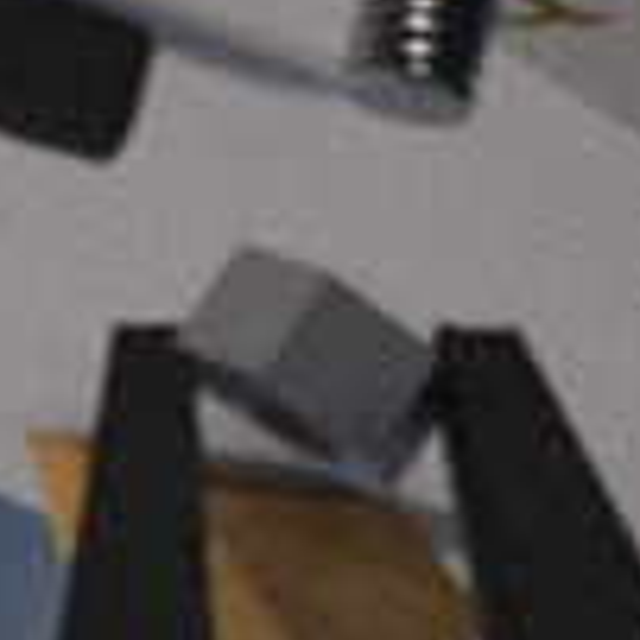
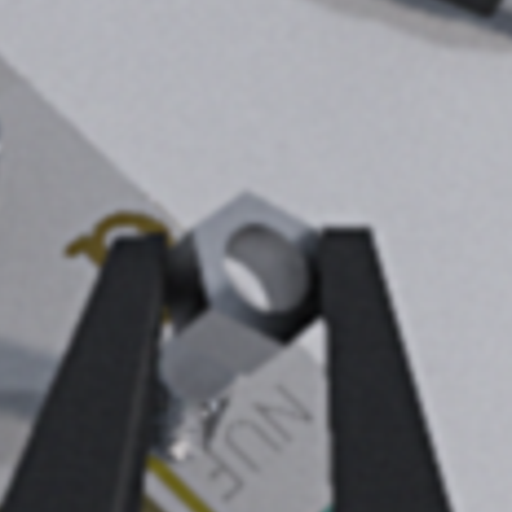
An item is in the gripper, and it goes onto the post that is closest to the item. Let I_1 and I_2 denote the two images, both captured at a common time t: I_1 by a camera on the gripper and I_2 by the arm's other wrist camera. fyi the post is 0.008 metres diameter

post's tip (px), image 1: [403, 104]
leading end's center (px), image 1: [348, 319]
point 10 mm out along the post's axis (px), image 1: [359, 275]
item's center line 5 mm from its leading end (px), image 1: [299, 394]
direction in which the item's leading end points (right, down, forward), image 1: [0.55, -0.81, 0.17]
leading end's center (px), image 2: [226, 299]
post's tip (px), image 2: [200, 363]
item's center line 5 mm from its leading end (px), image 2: [255, 275]
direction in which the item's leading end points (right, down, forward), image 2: [-0.53, 0.50, 0.69]
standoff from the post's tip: 13 mm
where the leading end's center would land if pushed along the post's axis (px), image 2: [200, 364]
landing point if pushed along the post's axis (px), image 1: [403, 103]
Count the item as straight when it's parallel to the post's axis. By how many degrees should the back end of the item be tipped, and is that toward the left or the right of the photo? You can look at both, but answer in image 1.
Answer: 18.5°, toward the right.
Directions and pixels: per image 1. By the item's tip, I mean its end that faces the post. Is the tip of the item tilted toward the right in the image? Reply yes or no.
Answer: yes
